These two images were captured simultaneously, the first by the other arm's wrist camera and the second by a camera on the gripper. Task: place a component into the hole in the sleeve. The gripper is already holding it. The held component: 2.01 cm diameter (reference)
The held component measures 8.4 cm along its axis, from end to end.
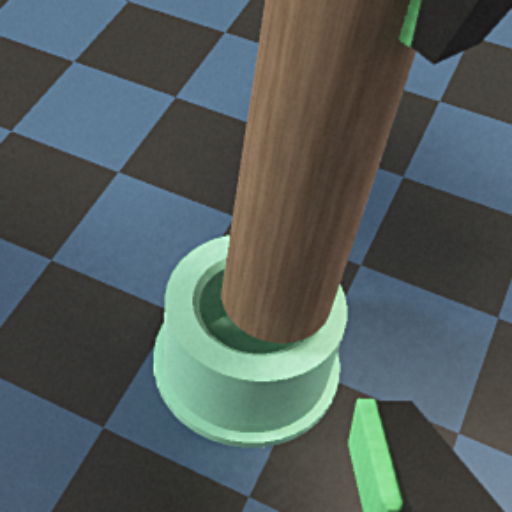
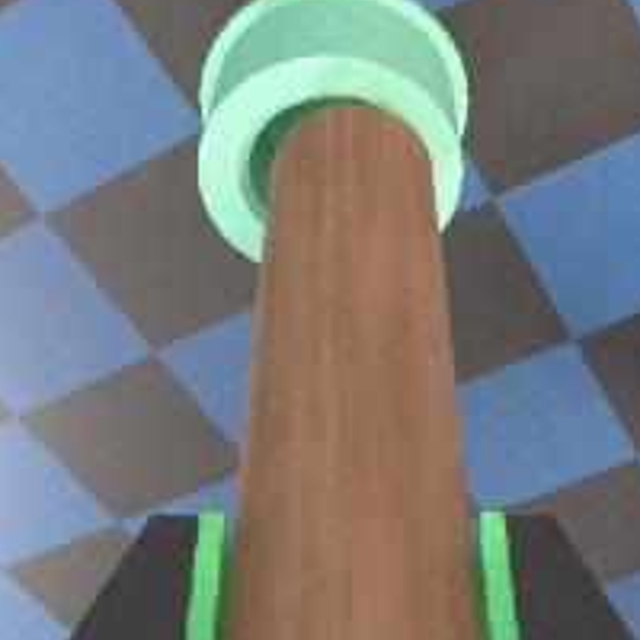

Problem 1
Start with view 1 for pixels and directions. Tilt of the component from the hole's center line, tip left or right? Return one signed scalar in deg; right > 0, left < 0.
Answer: -1

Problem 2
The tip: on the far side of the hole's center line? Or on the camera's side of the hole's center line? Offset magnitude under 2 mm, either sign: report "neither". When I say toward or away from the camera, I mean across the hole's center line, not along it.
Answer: neither

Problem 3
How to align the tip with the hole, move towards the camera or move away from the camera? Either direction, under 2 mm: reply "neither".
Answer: neither
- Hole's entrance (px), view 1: (255,302)
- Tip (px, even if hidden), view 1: (275,300)
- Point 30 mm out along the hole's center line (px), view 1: (273,192)
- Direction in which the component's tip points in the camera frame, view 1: [-0.03, 0.60, 0.80]
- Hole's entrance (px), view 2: (329,175)
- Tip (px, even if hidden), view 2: (351,170)
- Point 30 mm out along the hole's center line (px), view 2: (321,319)
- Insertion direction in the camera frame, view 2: [0.02, -0.63, 0.77]
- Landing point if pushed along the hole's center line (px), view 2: (352,161)
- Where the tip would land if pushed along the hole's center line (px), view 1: (274,308)

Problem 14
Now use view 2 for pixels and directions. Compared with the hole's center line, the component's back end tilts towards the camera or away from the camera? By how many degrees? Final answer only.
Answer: 1 degree towards

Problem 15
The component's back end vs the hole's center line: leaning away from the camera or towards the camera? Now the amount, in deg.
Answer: 1 degree towards
